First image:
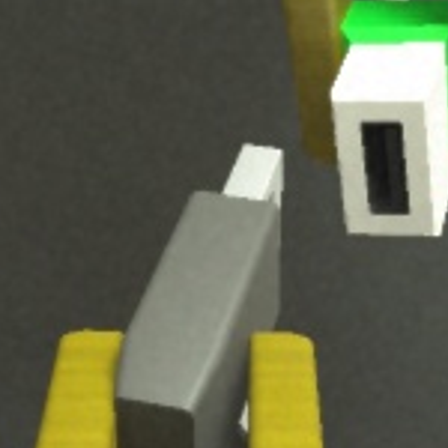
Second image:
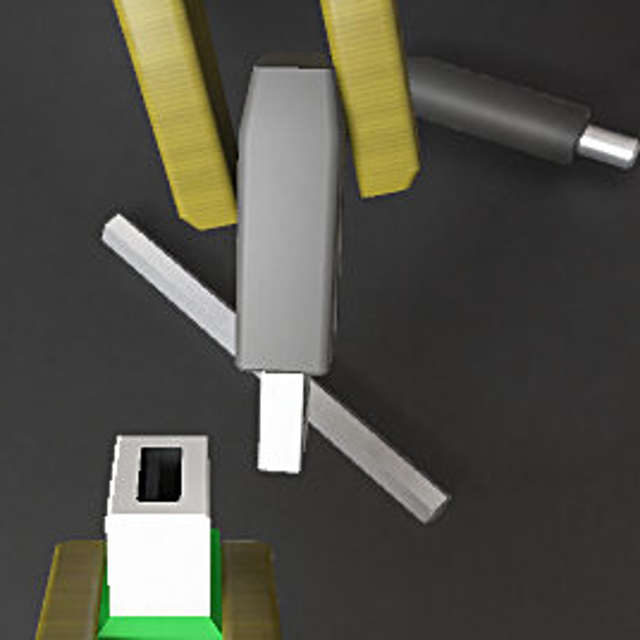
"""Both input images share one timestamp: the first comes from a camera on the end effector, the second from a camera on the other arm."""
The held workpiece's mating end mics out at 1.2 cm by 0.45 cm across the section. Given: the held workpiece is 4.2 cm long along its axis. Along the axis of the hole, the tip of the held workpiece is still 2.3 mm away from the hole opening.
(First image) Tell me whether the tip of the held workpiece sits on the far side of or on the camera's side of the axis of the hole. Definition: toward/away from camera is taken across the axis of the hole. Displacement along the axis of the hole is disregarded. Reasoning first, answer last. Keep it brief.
The first image: leading end at (262, 189), hole at (385, 168)
The second image: leading end at (284, 448), hole at (160, 473)
Let g be the gap along the axis, d the offset away from the first image's camera, and s the offset to the right in the first image
s ≈ -12.0 mm
In the first image it looks 6.6 mm out along the axis: 0.54 g + 0.84 d + 0.06 s = 6.6
In the second image it looks 2.5 mm out along the axis: 0.87 g + 0.45 d + 0.23 s = 2.5
Solving: g = 2.3 mm, d = 7.2 mm
=> Far side
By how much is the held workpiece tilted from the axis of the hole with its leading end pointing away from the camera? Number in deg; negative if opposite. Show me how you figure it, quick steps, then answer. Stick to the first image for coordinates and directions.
Leading end at (262, 189)
30 mm back along its center line: (190, 364)
If it were straight, that would be at (188, 349)
The difference has a component of 12.9 px away from the camera
At about 7.68 px/mm, that's 12.9 / 7.68 = 1.7 mm
Its rear end leans asin(1.7 / 30) = 3° that way, so its leading end points towards the camera
=> -3
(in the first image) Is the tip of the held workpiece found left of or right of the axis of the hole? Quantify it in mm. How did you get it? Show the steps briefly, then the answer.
Leading end at (262, 189), hole at (385, 168)
Gap along the axis ≈ 2.3 mm
Pushed straight in, it lands at (267, 179)
Its miss has a component of 105.8 px left
Scale that way ≈ 8.81 px/mm
Offset = 105.8 / 8.81 = 12.0 mm
=> 12.0 mm left
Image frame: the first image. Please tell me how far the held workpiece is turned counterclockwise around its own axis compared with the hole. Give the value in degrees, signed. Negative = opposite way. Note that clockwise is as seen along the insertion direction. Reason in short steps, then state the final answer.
Across its leading end, its midline runs from (243, 186) to (281, 192)
Matched to the hole, that would run from (243, 188) to (281, 189)
So it's rolled about 9° clockwise
=> -9
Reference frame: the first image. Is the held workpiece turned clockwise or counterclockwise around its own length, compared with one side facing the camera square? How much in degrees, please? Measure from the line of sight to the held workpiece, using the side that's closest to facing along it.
17° counterclockwise
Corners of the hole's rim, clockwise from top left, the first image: (359, 120), (402, 120), (410, 215), (369, 214)
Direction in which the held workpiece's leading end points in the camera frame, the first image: [0.24, -0.57, 0.79]
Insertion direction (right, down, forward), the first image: [0.25, -0.52, 0.82]
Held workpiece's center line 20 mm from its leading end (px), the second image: (290, 277)
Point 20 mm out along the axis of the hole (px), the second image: (157, 307)
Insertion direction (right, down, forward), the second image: [0.00, 0.88, 0.47]
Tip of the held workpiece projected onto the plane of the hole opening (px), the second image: (283, 466)
